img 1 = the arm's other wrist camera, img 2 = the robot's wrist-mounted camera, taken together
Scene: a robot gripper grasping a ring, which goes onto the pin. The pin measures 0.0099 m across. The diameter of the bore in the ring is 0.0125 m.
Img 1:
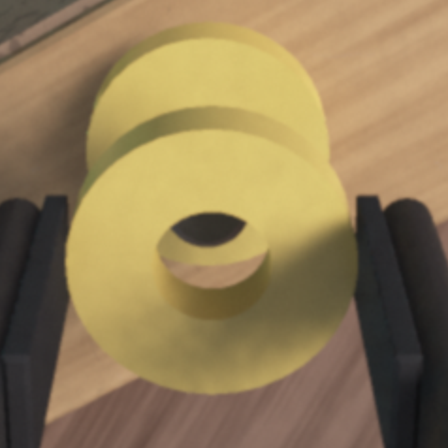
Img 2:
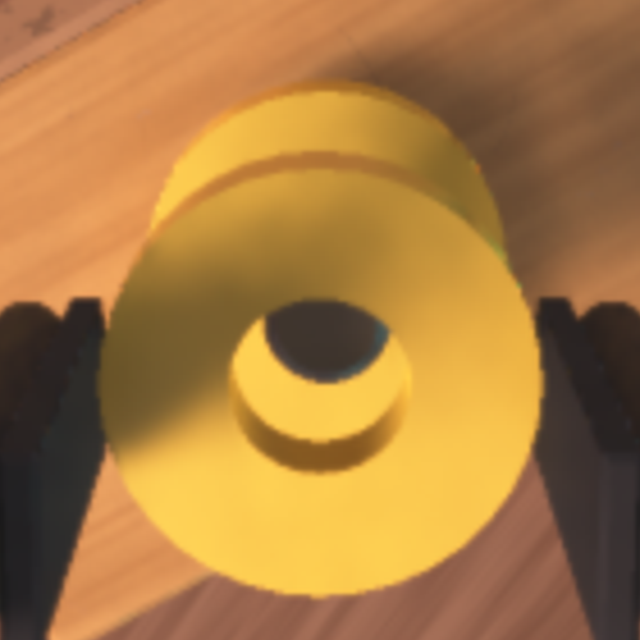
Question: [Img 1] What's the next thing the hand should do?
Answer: It's lined up and straight, so push it straight on.
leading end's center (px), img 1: (212, 236)
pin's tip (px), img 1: (207, 212)
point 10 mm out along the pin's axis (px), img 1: (207, 249)
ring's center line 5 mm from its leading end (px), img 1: (212, 256)
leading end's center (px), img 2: (319, 357)
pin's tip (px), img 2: (326, 325)
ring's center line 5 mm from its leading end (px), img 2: (320, 376)
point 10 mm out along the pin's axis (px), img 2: (327, 360)
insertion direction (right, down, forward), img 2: [0.00, -0.21, 0.98]
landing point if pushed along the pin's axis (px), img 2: (319, 330)
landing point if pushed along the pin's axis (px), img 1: (212, 208)
